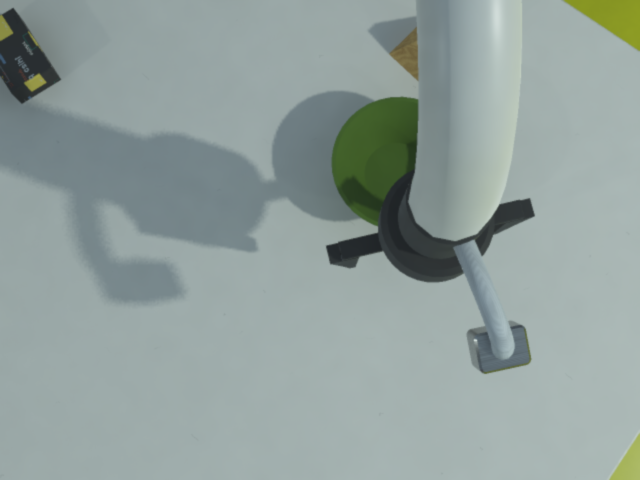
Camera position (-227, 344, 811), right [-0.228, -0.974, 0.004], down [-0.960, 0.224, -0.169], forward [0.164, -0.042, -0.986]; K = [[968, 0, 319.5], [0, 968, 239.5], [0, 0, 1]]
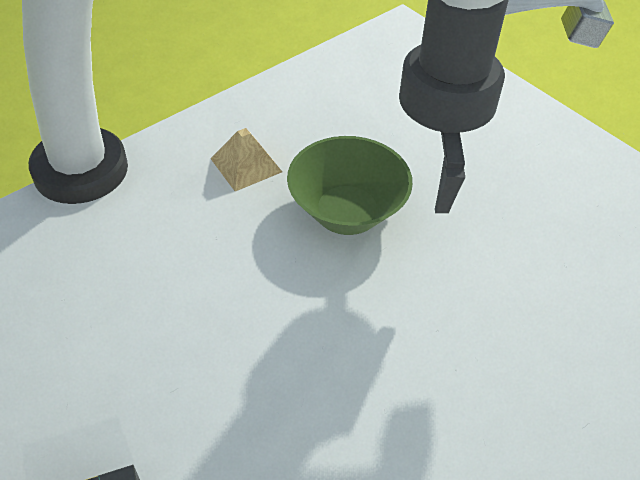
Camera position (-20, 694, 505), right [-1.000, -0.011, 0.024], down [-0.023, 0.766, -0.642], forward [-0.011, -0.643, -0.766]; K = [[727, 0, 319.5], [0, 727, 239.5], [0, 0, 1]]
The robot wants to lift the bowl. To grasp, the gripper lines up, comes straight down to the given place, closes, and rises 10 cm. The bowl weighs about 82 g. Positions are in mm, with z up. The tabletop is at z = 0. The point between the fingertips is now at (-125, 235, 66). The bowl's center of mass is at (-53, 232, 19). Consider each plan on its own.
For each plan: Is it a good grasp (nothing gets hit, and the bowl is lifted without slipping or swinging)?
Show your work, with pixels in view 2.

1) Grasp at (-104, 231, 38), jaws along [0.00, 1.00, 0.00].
Open fingertips: (410, 227) and (402, 141)
Their height above the table: 38 mm
Way in: clear.
The fingers overlap it by 5 mm from their tips.
They only catch its edge, so the first finger pushes it aside.
Answer: No

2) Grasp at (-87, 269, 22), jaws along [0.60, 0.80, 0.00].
Open fingertips: (352, 263) and (421, 190)
Their height above the table: 22 mm
Way in: clear.
The fingers overlap it by 20 mm from their tips.
They meet a corner or a slope.
That's too steep for friction to hold.
Answer: No
